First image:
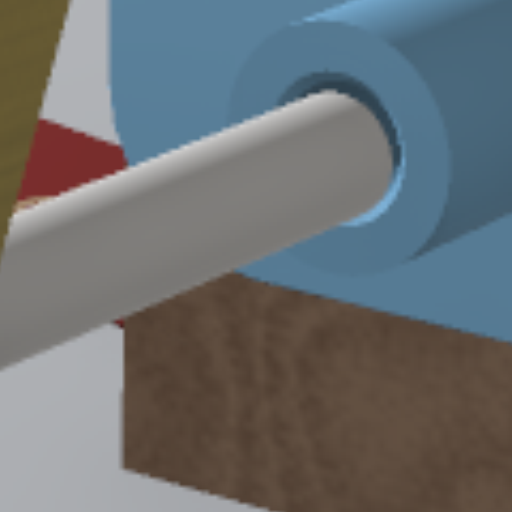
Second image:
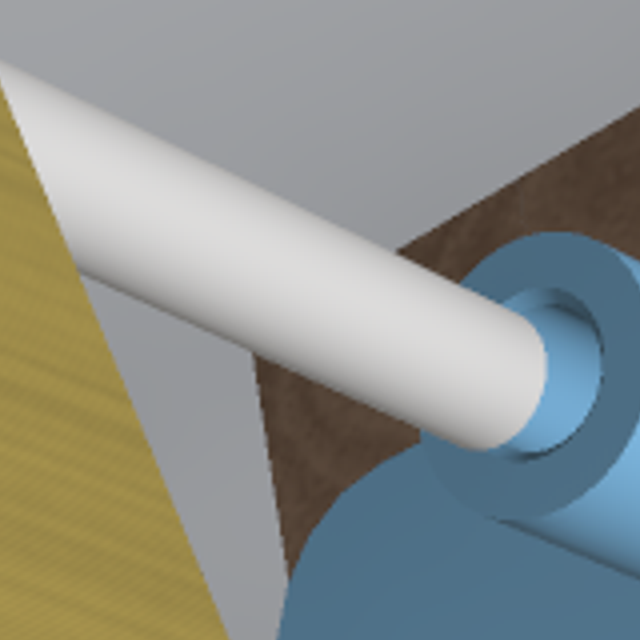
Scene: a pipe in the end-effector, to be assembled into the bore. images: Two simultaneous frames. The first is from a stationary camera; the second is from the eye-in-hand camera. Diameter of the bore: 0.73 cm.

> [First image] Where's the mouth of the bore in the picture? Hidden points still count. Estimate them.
[336, 149]

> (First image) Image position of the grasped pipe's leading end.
[337, 155]

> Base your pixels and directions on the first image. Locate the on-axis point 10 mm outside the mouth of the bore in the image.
[228, 195]

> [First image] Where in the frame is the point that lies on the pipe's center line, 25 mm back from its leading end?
[45, 275]

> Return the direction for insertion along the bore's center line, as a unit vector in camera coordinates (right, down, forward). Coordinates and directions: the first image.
[0.70, -0.28, 0.66]

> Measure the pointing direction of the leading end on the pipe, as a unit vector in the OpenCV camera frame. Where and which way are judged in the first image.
[0.71, -0.28, 0.64]

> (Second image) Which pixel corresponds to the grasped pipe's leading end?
[487, 379]

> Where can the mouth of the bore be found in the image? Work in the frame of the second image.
[530, 373]

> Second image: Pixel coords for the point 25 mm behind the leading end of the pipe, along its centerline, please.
[113, 202]

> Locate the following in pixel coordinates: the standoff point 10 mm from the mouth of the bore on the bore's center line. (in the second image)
[387, 308]

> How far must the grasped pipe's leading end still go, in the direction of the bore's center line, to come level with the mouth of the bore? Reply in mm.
1.8 mm

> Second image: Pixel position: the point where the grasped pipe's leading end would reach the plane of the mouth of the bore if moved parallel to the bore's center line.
[512, 390]

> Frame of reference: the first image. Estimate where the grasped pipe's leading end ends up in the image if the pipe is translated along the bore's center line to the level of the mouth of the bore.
[356, 147]

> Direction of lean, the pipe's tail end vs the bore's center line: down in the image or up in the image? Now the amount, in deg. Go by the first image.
up, 1 degree

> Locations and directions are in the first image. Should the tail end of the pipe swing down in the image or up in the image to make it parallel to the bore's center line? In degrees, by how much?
down, 1 degree

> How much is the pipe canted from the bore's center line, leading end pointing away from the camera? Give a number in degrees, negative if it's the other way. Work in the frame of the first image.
-1

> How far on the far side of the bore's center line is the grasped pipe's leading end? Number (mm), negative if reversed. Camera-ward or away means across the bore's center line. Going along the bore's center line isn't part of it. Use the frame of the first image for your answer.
-1.3

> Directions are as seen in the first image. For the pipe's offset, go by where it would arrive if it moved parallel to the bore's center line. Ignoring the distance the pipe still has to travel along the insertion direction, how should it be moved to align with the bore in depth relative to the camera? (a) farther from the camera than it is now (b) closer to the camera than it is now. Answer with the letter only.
a
